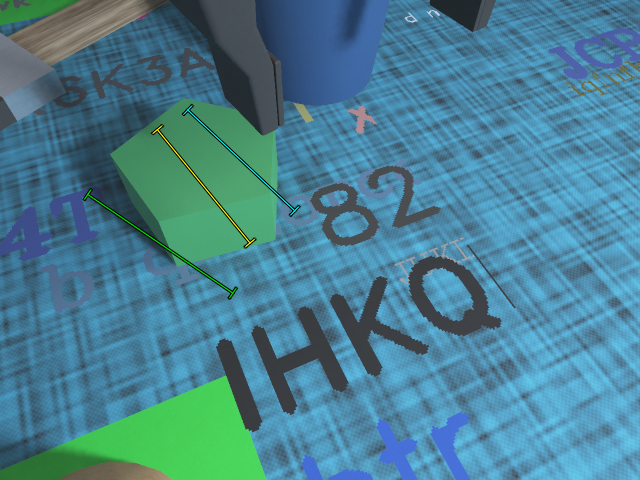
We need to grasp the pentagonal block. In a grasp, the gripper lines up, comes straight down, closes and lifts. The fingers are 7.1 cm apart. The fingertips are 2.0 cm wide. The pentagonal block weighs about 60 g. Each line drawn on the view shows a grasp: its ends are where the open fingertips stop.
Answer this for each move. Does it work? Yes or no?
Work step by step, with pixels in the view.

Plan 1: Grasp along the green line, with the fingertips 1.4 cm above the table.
Open fingertips: (87, 194) and (232, 293)
Way in: clear.
The fingers overlap it by 1.4 cm from their tips.
They only catch its edge, so the first finger pushes it aside.
Answer: No
